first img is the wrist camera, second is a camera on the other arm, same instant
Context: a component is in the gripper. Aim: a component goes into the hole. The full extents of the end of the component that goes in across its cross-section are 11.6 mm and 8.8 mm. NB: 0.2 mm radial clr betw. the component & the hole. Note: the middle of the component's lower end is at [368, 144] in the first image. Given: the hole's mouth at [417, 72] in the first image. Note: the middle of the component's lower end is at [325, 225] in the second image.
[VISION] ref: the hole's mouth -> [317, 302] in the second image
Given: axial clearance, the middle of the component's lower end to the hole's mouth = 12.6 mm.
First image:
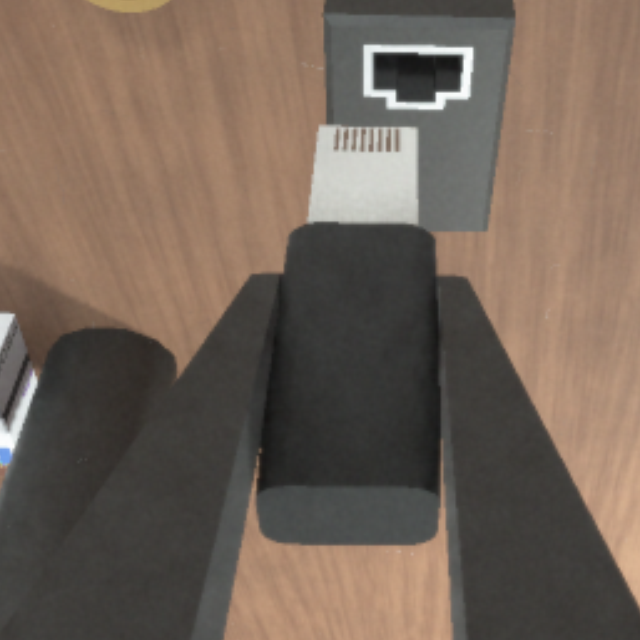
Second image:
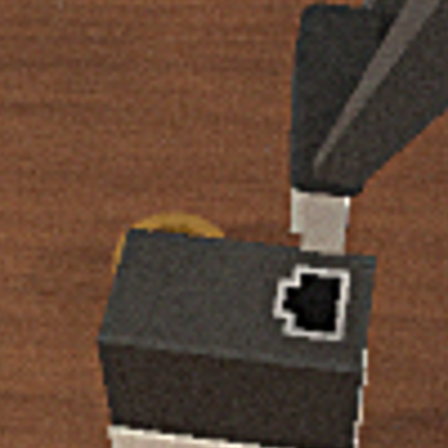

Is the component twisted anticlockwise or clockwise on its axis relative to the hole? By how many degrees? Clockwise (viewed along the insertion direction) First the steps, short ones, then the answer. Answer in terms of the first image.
Across its leading end, its midline runs from [319, 143] to [416, 145]
Matched to the hole, that would run from [319, 143] to [416, 145]
So it's rolled about 0°
Answer: 0°

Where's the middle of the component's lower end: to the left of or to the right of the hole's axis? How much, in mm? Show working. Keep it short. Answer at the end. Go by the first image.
Leading end at [368, 144], hole at [417, 72]
Gap along the axis ≈ 12.6 mm
Pushed straight in, it lands at [371, 70]
Its miss has a component of 45.4 px to the left
Scale that way ≈ 7.52 px/mm
Offset = 45.4 / 7.52 = 6.0 mm
Answer: Left, 6.0 mm

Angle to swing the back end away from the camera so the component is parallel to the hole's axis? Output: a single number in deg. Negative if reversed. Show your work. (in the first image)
If it were straight, the component would be seen about 49° from end-on
It's seen about 49° from end-on
Its back end leans 49 - 49 = 0°
Answer: 0

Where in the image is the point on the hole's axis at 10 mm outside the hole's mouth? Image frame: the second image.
[320, 264]

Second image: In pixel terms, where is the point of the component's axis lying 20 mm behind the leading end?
[331, 137]

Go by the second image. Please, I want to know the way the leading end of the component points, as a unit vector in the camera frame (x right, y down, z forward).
[-0.01, 0.66, 0.76]

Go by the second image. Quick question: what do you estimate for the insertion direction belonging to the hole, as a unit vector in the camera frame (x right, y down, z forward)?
[-0.01, 0.66, 0.76]

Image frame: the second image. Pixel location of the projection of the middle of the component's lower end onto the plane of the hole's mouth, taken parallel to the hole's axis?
[322, 274]
